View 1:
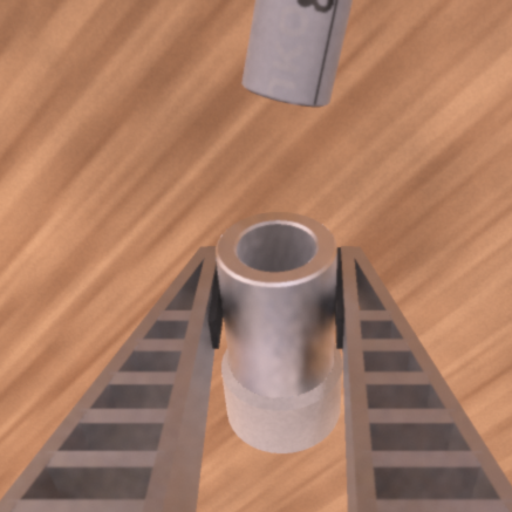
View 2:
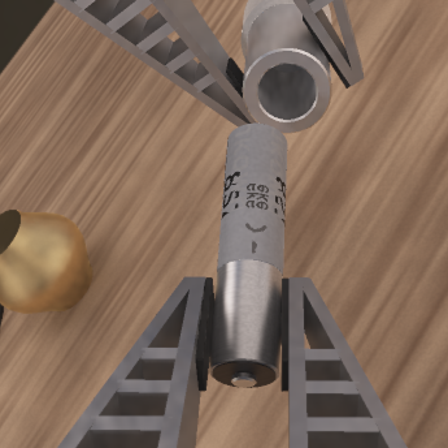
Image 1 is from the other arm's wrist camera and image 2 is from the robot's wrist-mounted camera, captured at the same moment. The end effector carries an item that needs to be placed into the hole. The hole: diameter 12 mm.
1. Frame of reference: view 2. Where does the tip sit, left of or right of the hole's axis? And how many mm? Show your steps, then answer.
Tip at [257, 142], hole at [287, 93]
Gap along the axis ≈ 26.4 mm
Pushed straight in, it lands at [261, 77]
Its miss has a component of 26.1 px left
Scale that way ≈ 4.95 px/mm
Offset = 26.1 / 4.95 = 5.3 mm
Final answer: left, 5.3 mm
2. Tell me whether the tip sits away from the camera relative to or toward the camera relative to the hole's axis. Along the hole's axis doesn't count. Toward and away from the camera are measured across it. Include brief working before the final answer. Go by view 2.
View 2: tip at [257, 142], hole at [287, 93]
View 1: tip at [285, 95], hole at [276, 245]
Let g be the gap along the axis, d the offset away from view 2's camera, and s the offset to the right in view 2
s ≈ -5.3 mm
In view 2 it looks 8.2 mm out along the axis: 0.43 g + 0.9 d + 0.04 s = 8.2
In view 1 it looks 17.4 mm out along the axis: 0.8 g + 0.46 d + 0.39 s = 17.4
Solving: g = 26.1 mm, d = -3.1 mm
Final answer: toward
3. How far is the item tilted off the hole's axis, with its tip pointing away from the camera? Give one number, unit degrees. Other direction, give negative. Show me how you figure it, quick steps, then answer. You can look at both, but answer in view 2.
If it were straight, the item would be seen about 29° from end-on
It's seen about 49° from end-on
Its back end leans 49 - 29 = 20° away from the camera, so its tip points toward the camera
Final answer: -20
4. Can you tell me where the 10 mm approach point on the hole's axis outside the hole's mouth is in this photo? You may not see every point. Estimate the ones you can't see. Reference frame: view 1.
[273, 188]
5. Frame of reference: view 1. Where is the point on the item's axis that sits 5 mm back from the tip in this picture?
[294, 51]
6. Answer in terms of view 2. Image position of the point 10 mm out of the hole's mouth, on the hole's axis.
[287, 116]
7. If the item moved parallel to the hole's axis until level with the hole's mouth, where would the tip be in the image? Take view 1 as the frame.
[290, 269]
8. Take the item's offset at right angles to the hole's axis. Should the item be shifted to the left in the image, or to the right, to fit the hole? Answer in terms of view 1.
It should be shifted to the left.
